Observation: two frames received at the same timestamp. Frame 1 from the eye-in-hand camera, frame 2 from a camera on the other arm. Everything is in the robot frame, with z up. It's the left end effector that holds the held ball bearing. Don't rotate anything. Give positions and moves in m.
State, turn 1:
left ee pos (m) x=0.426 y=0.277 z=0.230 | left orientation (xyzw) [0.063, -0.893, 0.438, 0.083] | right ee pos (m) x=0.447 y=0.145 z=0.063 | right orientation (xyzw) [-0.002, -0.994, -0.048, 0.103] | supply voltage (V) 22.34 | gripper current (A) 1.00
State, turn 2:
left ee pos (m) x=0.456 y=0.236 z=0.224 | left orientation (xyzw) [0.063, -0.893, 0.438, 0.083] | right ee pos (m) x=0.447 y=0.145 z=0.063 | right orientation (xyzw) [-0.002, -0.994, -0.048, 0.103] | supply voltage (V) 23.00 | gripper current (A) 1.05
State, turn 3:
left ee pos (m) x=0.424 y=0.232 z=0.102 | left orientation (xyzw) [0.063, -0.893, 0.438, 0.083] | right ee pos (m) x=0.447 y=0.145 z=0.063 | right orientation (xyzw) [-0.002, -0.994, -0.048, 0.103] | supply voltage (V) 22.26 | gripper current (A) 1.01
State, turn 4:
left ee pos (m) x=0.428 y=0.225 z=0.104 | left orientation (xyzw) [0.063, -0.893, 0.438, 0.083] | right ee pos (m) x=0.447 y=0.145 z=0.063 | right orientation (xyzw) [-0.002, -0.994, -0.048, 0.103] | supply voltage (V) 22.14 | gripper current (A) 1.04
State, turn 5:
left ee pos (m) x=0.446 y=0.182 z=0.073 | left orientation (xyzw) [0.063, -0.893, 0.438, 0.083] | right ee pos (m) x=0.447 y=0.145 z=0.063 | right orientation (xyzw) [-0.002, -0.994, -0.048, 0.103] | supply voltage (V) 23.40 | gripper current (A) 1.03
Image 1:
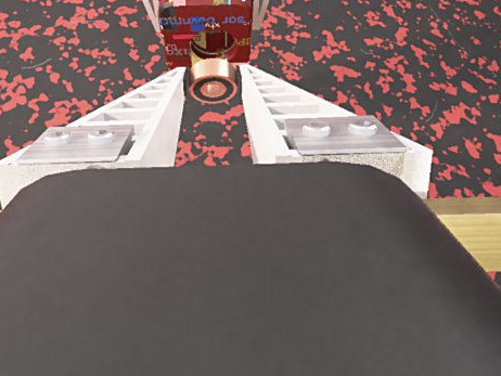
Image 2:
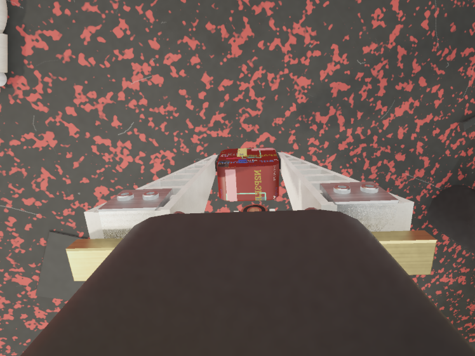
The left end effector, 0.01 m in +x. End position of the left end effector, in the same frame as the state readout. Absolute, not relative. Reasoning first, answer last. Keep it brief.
Now at x=0.446 y=0.182 z=0.073
Move by x=0.010 y=0.000 z=0.000
x: 0.446 + 0.010 = 0.456
y: 0.182 + 0.000 = 0.182
z: 0.073 + 0.000 = 0.073
=> x=0.456 y=0.182 z=0.073
